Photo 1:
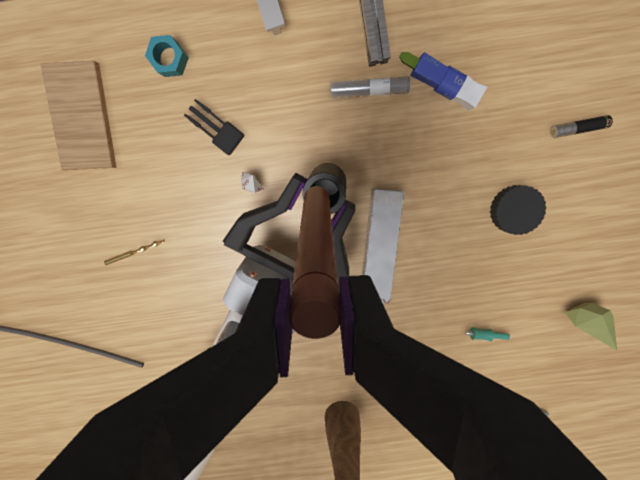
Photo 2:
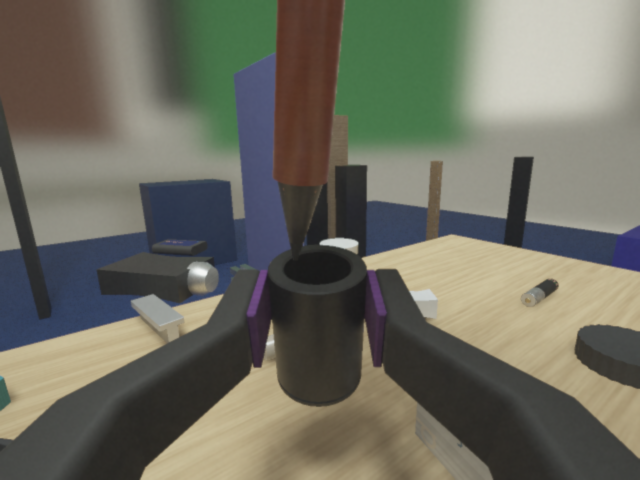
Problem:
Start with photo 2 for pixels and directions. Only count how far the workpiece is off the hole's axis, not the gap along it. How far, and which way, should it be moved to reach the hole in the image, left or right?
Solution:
6.2 mm right
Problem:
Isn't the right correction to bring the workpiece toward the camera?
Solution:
Yes
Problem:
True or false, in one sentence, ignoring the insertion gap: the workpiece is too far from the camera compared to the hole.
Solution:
True, it is too far from the camera.
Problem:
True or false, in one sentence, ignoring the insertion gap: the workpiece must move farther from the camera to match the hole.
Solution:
False, it must not move farther from the camera.
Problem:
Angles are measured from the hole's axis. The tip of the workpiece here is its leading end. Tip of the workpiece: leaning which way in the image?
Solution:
Left
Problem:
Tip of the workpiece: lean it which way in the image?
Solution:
Right
